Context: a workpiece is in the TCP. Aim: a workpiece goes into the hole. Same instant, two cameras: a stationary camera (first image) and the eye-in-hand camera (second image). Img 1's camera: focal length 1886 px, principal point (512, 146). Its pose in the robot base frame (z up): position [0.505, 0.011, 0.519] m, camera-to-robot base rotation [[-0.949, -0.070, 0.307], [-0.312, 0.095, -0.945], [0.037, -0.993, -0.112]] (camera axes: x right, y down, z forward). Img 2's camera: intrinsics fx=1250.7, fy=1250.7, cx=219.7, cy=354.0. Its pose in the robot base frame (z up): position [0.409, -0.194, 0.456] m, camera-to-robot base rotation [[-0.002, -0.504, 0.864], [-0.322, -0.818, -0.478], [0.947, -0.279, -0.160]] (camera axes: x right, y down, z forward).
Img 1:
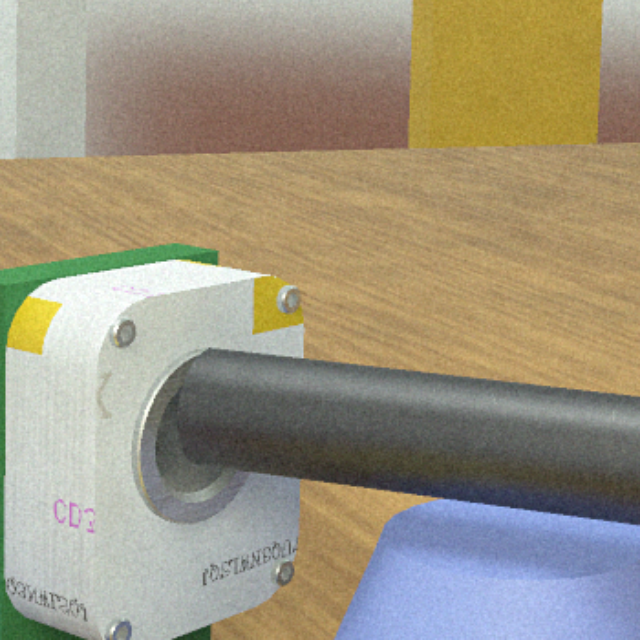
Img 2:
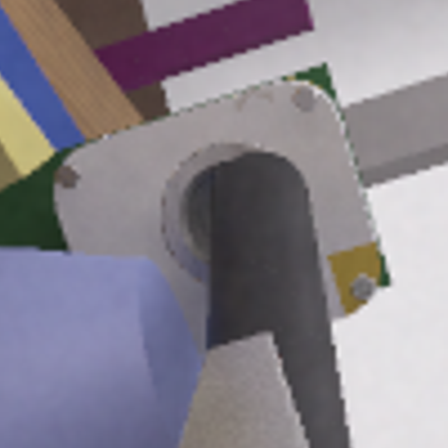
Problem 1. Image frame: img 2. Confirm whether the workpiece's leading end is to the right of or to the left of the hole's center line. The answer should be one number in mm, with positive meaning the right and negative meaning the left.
5.9

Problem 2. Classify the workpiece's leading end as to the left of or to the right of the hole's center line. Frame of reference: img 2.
right

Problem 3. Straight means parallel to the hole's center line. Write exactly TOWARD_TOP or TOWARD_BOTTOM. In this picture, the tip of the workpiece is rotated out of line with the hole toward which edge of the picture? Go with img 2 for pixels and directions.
TOWARD_TOP

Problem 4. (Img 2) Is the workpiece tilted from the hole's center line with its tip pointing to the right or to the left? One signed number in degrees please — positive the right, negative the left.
-5

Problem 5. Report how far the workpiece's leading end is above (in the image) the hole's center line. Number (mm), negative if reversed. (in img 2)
4.6

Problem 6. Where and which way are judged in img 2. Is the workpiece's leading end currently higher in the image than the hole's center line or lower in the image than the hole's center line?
higher

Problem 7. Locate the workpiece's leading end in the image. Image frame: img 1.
(206, 406)

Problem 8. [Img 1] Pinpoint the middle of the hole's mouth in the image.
(203, 437)

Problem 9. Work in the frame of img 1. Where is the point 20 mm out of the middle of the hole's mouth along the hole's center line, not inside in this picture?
(282, 457)

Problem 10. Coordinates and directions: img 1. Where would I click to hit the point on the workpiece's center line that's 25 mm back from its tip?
(328, 421)

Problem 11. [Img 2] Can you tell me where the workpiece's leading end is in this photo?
(259, 198)

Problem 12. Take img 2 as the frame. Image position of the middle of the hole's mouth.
(233, 217)

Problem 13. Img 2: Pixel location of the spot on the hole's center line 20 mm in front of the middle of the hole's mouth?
(225, 229)

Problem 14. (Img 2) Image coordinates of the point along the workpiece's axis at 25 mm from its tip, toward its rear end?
(262, 244)

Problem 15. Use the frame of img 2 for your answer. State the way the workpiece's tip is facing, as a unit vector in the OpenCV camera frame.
[0.00, -0.48, 0.88]

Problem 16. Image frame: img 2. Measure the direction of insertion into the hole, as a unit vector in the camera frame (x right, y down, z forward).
[0.10, -0.23, 0.97]

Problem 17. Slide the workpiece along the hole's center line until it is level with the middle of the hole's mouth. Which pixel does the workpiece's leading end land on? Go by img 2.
(260, 196)

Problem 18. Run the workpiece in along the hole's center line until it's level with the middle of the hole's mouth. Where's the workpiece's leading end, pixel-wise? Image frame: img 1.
(194, 403)

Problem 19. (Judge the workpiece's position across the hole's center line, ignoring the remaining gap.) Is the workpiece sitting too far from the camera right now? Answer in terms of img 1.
No

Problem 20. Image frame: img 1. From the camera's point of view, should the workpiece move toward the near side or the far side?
Toward the far side.

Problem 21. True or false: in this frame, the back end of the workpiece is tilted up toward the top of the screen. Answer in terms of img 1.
True

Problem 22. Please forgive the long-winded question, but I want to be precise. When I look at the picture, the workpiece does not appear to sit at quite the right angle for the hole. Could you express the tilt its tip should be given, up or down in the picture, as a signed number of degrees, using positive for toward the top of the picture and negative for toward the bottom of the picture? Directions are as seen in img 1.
+6°
